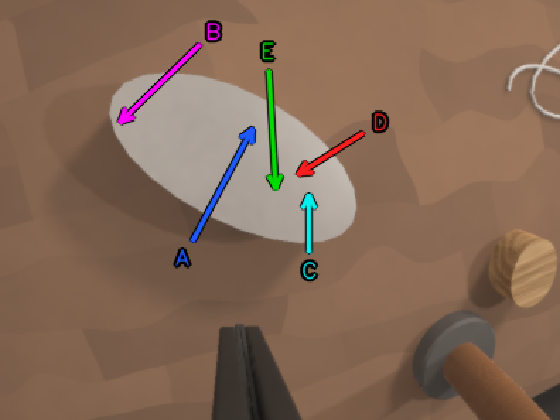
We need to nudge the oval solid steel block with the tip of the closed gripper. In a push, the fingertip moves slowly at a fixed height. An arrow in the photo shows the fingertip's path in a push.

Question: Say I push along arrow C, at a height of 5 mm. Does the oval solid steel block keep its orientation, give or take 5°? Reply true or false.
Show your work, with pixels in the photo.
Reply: The push goes from (308, 251) to (308, 195).
In the photo, it goes mostly up.
The center of mass is at (235, 156).
The push's line passes right of the center of mass.
Pushing up, right of the center of mass, turns it counterclockwise.
Answer: false
